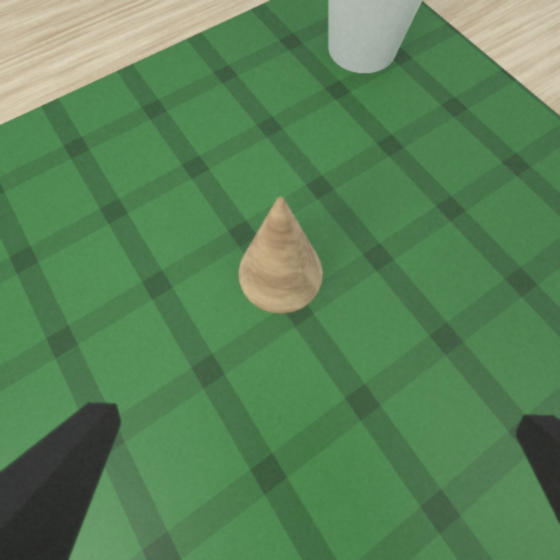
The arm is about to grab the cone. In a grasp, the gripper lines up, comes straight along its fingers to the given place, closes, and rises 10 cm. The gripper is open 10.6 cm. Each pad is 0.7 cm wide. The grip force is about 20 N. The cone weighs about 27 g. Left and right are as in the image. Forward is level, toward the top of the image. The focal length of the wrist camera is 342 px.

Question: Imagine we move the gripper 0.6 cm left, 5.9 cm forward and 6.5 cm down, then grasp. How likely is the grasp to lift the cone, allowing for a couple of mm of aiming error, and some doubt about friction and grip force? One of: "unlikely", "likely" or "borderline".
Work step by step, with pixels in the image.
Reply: Open fingertips: (181, 279) and (393, 284)
Their height above the table: 1.8 cm
Way in: clear.
The fingers overlap it by 0.9 cm from their tips.
They meet a corner or a slope.
That's too steep for friction to hold.
Answer: unlikely
